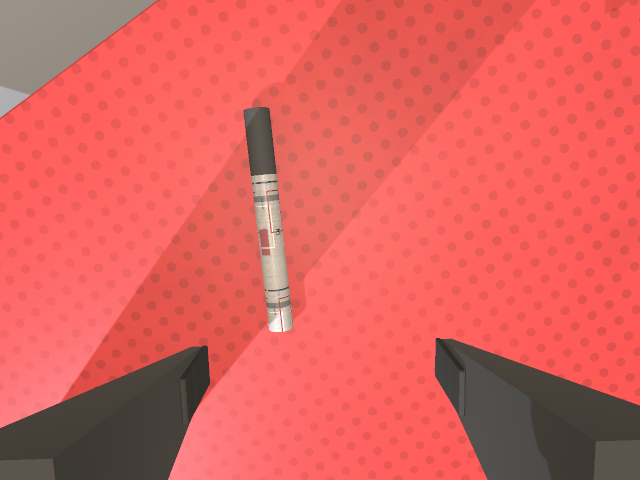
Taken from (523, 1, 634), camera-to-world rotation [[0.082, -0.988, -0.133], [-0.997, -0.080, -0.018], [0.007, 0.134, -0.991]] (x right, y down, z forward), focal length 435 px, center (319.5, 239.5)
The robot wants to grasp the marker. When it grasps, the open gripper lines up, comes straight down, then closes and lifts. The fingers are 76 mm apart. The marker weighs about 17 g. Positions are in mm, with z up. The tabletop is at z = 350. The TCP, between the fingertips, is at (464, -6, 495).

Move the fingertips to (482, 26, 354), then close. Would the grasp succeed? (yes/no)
yes

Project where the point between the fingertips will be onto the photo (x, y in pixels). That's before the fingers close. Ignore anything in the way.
(272, 241)

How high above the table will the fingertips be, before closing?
4 mm

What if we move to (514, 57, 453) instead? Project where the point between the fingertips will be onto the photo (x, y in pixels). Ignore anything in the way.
(179, 192)

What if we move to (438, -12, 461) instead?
(329, 387)

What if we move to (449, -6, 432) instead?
(318, 336)

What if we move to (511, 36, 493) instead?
(206, 209)
